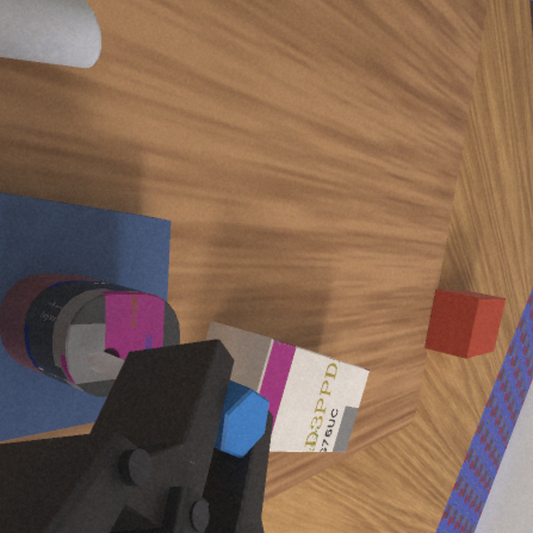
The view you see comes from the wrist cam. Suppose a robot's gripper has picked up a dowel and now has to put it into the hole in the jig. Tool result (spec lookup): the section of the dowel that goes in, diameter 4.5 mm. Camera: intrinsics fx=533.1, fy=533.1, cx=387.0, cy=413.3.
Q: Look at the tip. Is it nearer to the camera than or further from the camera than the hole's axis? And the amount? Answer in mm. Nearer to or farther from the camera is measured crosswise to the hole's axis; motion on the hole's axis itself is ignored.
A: nearer, 8.1 mm
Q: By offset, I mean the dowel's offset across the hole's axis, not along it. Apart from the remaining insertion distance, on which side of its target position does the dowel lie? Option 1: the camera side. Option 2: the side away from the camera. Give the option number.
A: 1
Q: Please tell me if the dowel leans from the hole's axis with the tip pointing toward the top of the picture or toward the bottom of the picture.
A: up
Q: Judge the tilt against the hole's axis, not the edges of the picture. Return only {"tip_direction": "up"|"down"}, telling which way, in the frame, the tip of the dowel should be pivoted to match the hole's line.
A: {"tip_direction": "down"}
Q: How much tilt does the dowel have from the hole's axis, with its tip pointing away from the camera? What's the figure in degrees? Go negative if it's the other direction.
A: -5
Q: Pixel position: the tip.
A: [91, 357]
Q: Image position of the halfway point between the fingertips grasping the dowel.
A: [206, 387]
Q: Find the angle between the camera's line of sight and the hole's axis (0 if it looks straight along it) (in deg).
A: 37 degrees
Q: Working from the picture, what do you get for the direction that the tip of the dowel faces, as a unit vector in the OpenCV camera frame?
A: [-0.88, -0.33, 0.34]
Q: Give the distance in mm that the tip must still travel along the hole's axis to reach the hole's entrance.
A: 4.7 mm
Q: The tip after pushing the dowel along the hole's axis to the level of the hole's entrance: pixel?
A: [77, 352]
